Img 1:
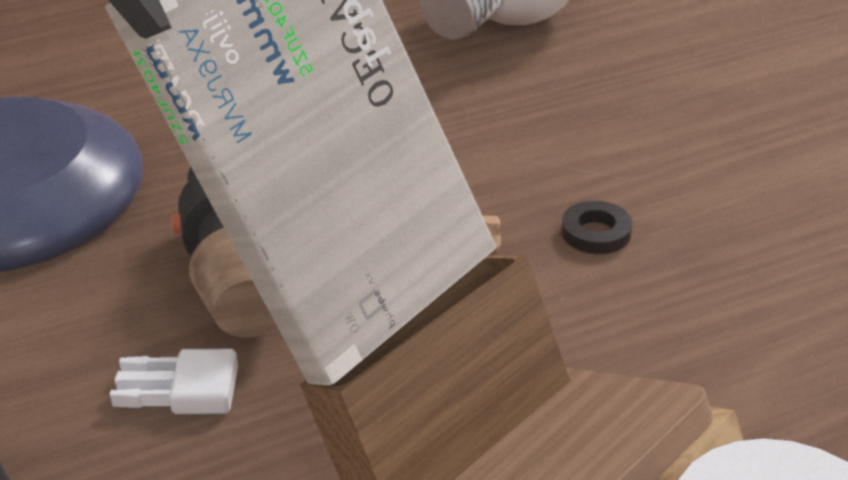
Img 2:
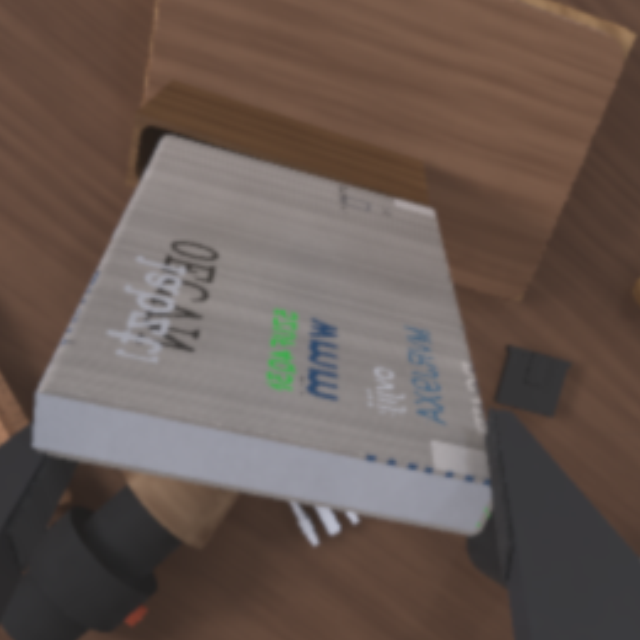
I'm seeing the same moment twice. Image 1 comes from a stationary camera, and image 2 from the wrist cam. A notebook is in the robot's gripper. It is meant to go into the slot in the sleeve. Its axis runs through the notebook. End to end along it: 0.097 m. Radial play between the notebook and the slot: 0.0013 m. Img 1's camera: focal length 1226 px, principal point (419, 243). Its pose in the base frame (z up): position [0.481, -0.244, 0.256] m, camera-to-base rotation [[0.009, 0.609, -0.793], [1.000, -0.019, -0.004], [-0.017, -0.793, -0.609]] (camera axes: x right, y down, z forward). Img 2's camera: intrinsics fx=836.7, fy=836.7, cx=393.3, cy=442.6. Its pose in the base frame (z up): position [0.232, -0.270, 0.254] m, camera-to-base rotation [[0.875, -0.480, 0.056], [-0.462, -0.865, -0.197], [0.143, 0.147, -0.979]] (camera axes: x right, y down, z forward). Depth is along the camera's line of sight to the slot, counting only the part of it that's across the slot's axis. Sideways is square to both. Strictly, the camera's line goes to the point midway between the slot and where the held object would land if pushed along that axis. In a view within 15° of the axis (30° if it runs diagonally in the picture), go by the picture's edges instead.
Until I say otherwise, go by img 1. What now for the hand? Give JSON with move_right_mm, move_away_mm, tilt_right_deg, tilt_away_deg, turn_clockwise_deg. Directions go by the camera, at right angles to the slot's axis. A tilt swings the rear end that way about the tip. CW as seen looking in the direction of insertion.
{"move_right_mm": 2.2, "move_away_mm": 4.9, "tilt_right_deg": 5, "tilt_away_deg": -1, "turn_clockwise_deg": 0}
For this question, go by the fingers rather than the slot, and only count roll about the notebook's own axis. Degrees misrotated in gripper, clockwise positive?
+16.2°
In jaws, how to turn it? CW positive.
-16.2°
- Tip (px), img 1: (406, 311)
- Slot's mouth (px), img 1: (418, 317)
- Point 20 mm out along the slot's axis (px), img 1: (390, 246)
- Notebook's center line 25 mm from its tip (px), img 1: (362, 224)
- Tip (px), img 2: (299, 195)
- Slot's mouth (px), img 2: (278, 195)
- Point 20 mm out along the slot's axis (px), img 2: (269, 223)
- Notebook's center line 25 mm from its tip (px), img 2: (295, 242)
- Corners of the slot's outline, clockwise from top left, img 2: (141, 121), (421, 209), (403, 261), (133, 180)
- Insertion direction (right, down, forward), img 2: [-0.01, -0.55, 0.83]
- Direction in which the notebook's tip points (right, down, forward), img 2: [-0.06, -0.61, 0.79]
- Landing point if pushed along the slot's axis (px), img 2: (301, 189)
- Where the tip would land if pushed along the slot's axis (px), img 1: (412, 327)
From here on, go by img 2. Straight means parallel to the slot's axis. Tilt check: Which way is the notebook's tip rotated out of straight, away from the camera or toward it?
The tip is rotated 3.2° toward the camera.
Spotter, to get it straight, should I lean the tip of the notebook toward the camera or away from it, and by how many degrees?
Away from the camera, 3.2°
